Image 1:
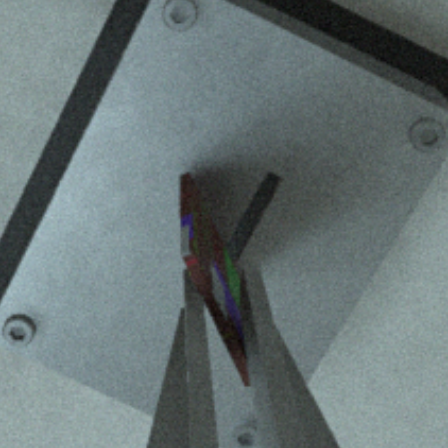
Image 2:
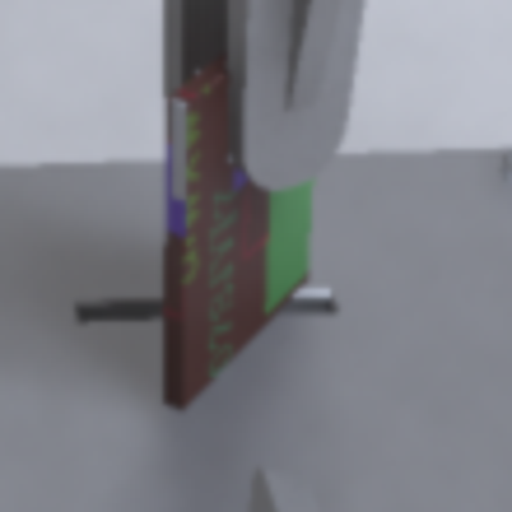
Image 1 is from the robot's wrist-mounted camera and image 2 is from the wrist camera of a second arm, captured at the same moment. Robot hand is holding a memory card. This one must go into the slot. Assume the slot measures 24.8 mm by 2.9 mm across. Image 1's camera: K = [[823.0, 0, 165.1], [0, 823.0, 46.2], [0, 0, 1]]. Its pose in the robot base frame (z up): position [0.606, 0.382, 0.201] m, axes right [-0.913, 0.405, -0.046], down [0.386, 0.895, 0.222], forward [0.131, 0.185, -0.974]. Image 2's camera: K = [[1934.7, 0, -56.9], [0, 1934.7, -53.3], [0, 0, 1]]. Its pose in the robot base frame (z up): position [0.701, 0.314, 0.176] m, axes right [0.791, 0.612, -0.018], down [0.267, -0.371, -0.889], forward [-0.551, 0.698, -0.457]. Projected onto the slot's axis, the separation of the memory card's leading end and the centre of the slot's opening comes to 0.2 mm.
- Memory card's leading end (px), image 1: (210,228)
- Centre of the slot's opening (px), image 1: (243,231)
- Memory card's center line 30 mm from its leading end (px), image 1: (219,313)
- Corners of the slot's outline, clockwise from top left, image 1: (267,172), (281,179), (220,287), (206,281)
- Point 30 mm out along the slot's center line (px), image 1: (252,318)
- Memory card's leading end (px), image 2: (238,341)
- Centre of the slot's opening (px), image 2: (205,306)
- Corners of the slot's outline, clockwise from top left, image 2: (77,302), (328,292), (335,310), (80,320)
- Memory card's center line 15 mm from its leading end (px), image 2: (242,207)
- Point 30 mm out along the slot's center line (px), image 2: (220,38)
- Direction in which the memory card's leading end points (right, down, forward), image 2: [0.04, 0.90, 0.43]
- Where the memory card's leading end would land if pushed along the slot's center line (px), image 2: (238,343)
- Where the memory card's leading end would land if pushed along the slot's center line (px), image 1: (210,227)

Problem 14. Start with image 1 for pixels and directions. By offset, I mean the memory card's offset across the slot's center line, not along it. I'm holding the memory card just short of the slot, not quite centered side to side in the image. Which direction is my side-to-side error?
Leftward.

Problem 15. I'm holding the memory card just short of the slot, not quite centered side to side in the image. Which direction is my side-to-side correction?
Rightward.

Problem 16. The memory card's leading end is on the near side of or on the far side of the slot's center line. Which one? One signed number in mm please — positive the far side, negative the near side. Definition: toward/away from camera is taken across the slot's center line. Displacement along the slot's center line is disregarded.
-1.0

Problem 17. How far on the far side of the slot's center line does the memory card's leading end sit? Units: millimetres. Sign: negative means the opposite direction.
-1.0

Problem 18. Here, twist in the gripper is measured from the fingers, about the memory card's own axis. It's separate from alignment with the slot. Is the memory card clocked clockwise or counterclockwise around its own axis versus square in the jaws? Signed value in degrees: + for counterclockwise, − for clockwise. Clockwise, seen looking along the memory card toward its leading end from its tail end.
24

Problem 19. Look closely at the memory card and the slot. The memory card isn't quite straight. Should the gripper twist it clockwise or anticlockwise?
clockwise

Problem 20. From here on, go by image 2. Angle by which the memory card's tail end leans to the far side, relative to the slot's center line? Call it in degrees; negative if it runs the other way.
1
